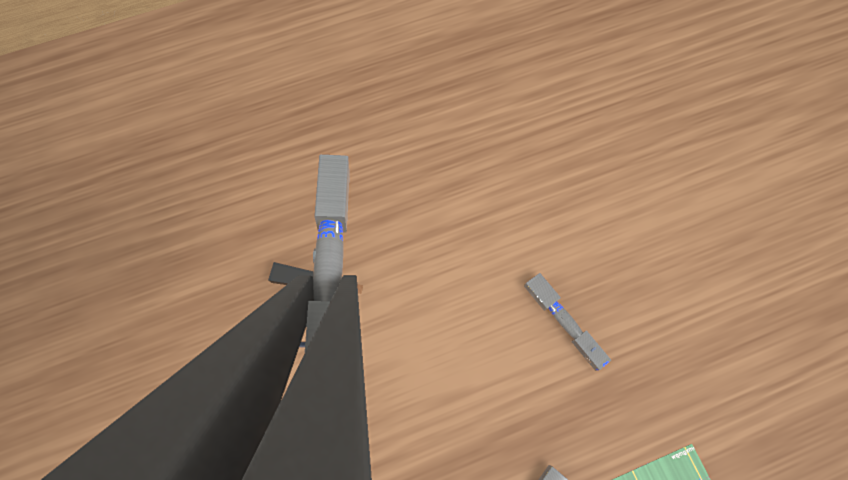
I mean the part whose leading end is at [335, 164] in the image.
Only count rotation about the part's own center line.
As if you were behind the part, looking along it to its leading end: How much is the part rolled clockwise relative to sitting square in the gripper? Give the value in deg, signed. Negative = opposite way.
6
